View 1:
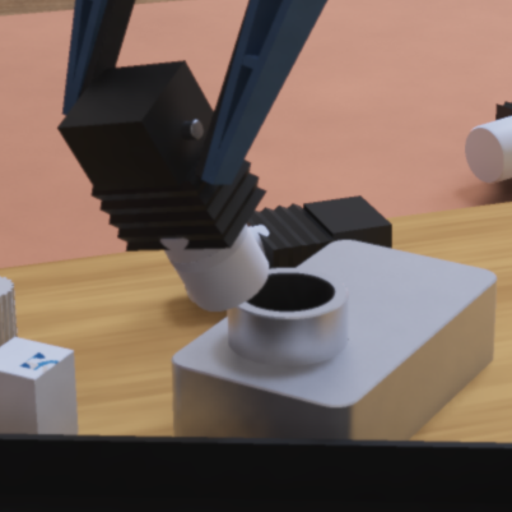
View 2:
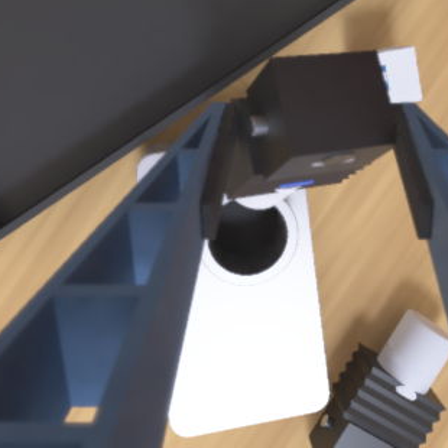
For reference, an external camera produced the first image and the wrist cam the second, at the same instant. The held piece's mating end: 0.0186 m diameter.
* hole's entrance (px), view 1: (287, 291)
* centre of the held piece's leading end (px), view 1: (232, 284)
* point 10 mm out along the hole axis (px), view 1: (287, 252)
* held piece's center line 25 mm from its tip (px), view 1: (183, 200)
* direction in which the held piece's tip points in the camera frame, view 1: [0.40, 0.73, 0.56]
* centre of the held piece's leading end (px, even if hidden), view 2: (256, 174)
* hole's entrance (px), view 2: (247, 236)
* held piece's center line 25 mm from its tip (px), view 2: (287, 146)
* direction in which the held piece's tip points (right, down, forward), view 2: [-0.34, 0.35, 0.87]
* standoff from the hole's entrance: 8.3 mm
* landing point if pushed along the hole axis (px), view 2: (253, 169)
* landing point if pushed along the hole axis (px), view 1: (233, 317)

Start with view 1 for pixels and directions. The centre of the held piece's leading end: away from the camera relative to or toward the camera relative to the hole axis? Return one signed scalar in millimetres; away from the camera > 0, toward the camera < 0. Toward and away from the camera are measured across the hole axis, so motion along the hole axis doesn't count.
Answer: -13.7

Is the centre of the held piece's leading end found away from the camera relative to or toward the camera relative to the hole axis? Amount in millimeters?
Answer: 13.7 mm toward

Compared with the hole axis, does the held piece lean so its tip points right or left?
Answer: right

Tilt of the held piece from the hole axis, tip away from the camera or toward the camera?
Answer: away

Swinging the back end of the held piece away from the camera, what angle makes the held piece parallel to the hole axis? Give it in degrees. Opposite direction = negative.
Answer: 12.7

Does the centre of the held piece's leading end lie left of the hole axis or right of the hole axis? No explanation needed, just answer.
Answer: left

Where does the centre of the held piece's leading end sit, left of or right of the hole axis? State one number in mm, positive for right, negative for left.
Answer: -12.5
